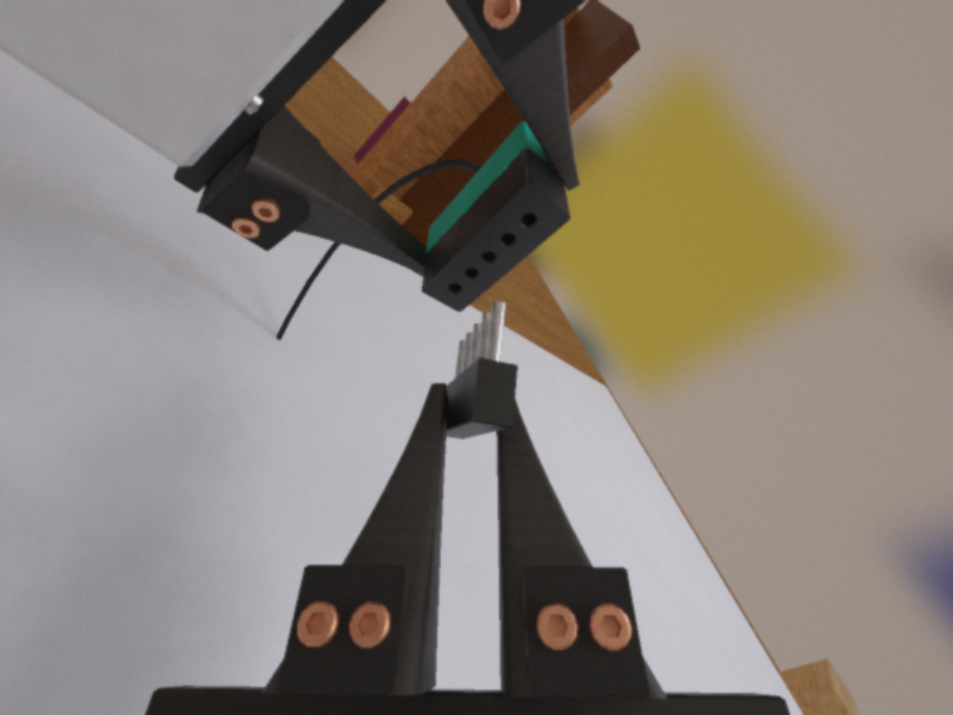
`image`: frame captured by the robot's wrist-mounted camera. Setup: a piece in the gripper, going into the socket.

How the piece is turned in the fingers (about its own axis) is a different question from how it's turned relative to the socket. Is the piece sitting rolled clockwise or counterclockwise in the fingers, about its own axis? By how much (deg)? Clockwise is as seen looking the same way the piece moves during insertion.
Clockwise, 17°

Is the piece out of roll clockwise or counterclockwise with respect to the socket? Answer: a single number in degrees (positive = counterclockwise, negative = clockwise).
22

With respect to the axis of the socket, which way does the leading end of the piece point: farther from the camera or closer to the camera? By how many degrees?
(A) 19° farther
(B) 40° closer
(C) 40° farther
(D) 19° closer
D

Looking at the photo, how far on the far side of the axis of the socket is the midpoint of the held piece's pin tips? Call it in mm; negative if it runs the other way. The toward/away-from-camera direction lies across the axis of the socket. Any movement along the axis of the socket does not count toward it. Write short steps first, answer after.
Leading end at [479, 325], socket at [488, 258]
Gap along the axis ≈ 19.1 mm
Pushed straight in, it lands at [480, 275]
Its miss has a component of 18.0 px farther from the camera
Scale that way ≈ 2.63 px/mm
Offset = 18.0 / 2.63 = 6.8 mm
Final answer: 6.8

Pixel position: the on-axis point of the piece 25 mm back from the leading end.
[468, 417]

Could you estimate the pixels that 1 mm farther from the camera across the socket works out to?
2.8

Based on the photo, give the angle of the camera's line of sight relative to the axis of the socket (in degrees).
41°

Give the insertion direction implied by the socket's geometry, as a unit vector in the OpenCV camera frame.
[0.02, -0.81, 0.59]

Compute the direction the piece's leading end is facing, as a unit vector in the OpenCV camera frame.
[0.11, -0.95, 0.28]

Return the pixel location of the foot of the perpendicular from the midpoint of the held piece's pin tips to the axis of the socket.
[488, 307]

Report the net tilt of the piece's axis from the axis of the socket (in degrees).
20°
